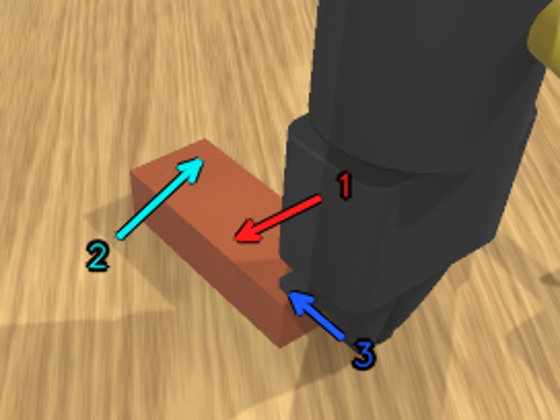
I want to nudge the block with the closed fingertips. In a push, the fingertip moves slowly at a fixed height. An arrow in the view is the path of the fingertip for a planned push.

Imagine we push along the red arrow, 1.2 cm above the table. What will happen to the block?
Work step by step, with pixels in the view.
The push goes from (318, 198) to (239, 237).
In the view, it goes mostly left.
The center of mass is at (239, 235).
The push's line passes through the center of mass.
Pushing left, through the center of mass, slides it with almost no turn.
Answer: It slides along with almost no turn.
